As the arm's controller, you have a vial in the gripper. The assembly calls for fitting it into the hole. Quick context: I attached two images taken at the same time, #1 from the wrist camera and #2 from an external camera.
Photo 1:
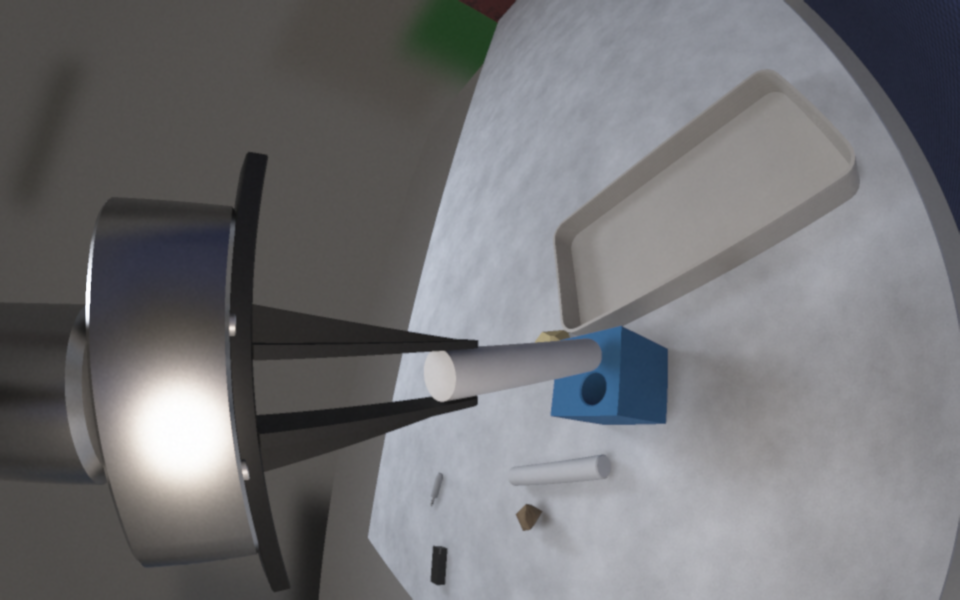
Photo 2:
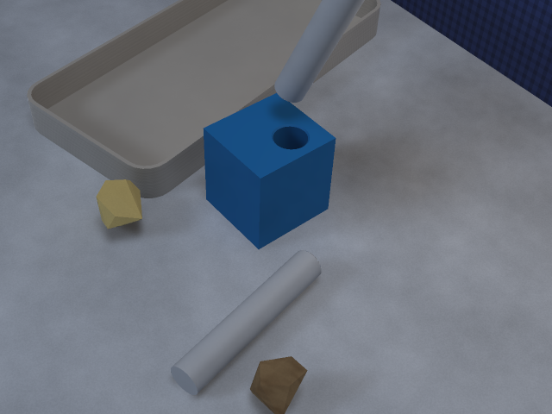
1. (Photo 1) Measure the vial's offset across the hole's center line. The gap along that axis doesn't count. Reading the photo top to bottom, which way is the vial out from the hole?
Toward the top

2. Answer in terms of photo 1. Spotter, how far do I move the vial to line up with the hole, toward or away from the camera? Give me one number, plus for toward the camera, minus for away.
-5 mm

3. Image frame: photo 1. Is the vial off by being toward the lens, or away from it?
Toward the lens, 5 mm.

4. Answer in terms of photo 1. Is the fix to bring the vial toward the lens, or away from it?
Away from the lens, 5 mm.

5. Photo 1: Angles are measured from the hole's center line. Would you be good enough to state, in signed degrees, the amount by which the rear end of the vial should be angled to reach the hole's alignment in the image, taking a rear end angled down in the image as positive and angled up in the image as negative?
-15°

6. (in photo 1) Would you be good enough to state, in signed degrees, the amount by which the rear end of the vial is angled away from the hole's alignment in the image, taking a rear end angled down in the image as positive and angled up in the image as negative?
+15°

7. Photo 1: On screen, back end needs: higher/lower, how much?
Higher, 15°

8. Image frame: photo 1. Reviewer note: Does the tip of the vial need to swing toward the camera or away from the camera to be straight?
The tip needs to swing 17° toward the camera.

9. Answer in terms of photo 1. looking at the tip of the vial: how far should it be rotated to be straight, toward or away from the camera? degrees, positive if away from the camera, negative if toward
-17°

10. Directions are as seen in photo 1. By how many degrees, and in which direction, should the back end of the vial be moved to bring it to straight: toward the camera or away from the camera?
17°, away from the camera
